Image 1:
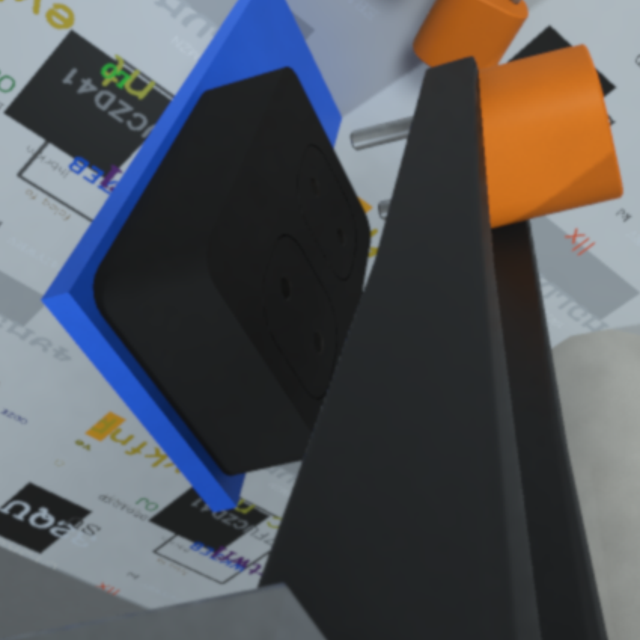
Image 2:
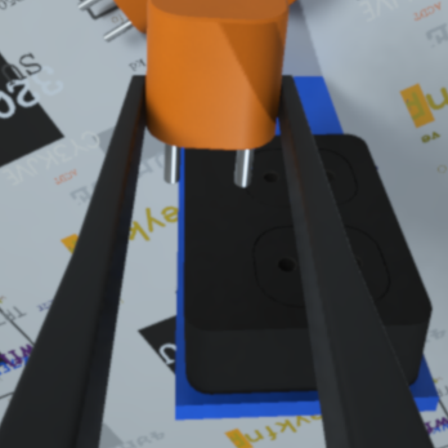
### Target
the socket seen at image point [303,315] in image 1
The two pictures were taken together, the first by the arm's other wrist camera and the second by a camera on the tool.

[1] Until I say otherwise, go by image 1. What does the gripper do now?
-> Swing the grasped part's rear end 3.6° toward the viewer, pivoting on its tip. Twist it 2.0° anticlockwise, as seen from its rear end. Move the grasped part 26.4 mm toward the bottom of the picture and 18.5 mm away from the viewer. Then push it straight in.
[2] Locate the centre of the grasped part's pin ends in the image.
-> (366, 177)
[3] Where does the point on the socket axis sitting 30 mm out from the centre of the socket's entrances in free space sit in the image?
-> (420, 286)
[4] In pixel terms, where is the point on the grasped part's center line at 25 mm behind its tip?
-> (477, 150)
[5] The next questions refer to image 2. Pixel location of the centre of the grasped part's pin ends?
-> (207, 181)
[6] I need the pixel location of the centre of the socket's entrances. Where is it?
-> (319, 263)
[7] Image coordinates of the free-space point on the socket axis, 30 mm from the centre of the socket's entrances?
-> (328, 180)
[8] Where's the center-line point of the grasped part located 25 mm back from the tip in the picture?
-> (212, 100)
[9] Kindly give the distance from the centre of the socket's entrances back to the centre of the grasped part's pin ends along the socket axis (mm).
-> 29.1 mm
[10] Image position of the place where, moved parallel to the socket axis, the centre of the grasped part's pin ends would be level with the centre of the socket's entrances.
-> (207, 261)
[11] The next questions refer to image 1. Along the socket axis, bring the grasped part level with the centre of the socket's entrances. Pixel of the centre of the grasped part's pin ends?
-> (245, 210)
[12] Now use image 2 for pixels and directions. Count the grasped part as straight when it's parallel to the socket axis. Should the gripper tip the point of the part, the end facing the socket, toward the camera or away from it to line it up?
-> Away from it
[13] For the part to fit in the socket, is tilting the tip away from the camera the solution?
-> Yes
